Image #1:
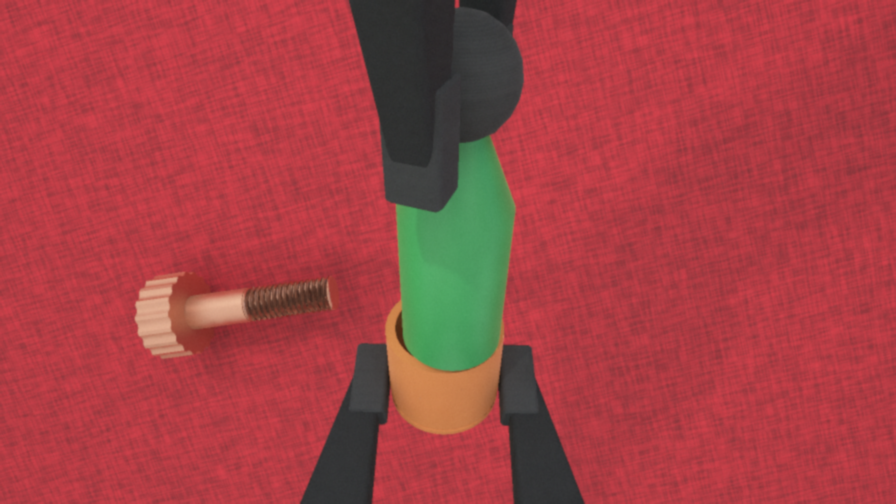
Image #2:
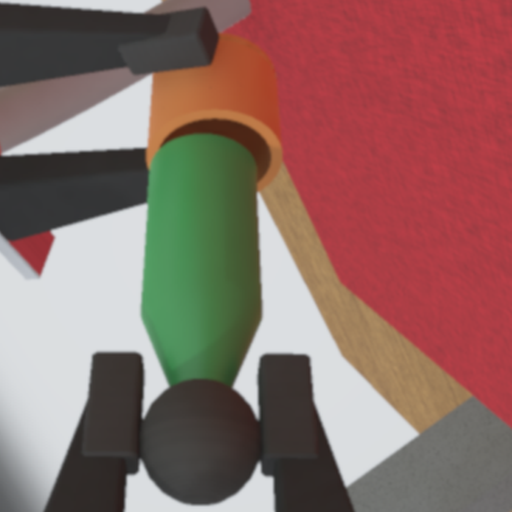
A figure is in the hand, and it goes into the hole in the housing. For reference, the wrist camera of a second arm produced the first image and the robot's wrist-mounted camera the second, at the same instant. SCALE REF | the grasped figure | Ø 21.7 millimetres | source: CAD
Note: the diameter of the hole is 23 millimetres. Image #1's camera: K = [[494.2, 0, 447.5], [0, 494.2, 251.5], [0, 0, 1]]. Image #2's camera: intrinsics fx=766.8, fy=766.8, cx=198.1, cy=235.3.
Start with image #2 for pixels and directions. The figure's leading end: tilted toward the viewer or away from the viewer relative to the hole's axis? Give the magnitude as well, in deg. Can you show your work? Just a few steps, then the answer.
If it were straight, the figure would be seen about 48° from end-on
It's seen about 48° from end-on
Its back end leans 48 - 48 = 0°
Answer: 0 deg
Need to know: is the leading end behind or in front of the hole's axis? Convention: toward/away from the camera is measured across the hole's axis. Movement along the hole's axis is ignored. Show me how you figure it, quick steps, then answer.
Image #2: leading end at (203, 170), hole at (214, 159)
Image #1: leading end at (451, 333), hole at (444, 325)
Let g be the gap along the axis, d the offset away from image #2's camera, and s the offset to the right in image #2
s ≈ -2.3 mm
In image #2 it looks 2.1 mm out along the axis: 0.73 g + 0.69 d + 0.01 s = 2.1
In image #1 it looks 1.5 mm across the axis (right is positive): 0.94 d + 0.34 s = 1.5
Solving: g = 0.6 mm, d = 2.4 mm
Answer: Behind
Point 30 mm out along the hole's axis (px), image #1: (446, 218)
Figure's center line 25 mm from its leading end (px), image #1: (454, 245)
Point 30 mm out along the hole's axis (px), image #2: (214, 283)
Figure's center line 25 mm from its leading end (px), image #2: (202, 271)
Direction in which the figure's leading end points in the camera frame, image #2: [0.01, -0.80, 0.60]
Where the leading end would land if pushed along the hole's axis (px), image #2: (203, 167)
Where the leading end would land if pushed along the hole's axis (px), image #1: (451, 335)
